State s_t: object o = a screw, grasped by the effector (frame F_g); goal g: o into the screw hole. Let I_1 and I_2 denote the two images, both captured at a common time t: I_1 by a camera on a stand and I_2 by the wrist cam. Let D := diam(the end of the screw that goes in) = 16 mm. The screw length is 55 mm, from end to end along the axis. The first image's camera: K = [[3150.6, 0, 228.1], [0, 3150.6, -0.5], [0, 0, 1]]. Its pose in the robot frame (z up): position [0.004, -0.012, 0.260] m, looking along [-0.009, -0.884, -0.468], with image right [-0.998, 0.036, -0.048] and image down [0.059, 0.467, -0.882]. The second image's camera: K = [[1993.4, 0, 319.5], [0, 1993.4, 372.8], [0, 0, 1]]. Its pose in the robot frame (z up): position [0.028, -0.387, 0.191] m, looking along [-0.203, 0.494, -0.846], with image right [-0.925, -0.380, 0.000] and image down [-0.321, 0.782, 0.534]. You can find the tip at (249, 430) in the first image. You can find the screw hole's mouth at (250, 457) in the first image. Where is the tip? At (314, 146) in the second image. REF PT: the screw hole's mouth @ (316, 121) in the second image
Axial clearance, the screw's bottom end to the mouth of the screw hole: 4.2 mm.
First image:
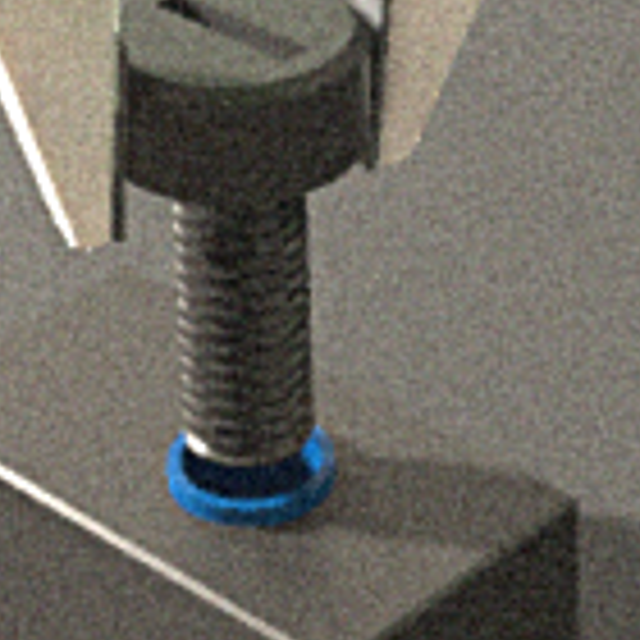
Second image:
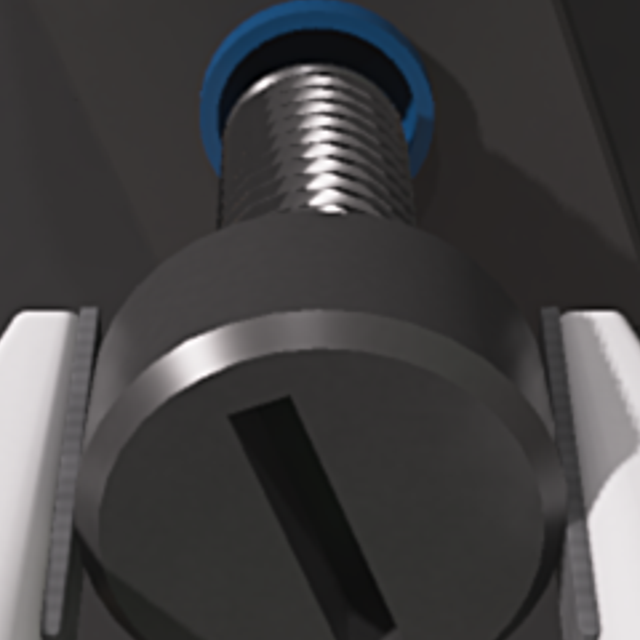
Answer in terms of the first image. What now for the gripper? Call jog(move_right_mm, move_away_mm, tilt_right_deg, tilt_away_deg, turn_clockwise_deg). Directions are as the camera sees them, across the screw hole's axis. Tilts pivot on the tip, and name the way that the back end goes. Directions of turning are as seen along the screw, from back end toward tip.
jog(0.0, 0.4, -1, 0, 0)
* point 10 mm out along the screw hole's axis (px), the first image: (247, 388)
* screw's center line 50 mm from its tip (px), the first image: (233, 62)
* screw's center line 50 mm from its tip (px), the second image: (320, 494)
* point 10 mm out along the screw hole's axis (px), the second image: (316, 173)
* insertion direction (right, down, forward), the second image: [0.00, -0.53, 0.85]
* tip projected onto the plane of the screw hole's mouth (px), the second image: (314, 125)
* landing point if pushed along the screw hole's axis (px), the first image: (250, 459)
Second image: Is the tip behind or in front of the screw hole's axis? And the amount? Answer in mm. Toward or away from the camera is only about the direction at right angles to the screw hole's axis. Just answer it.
0 mm
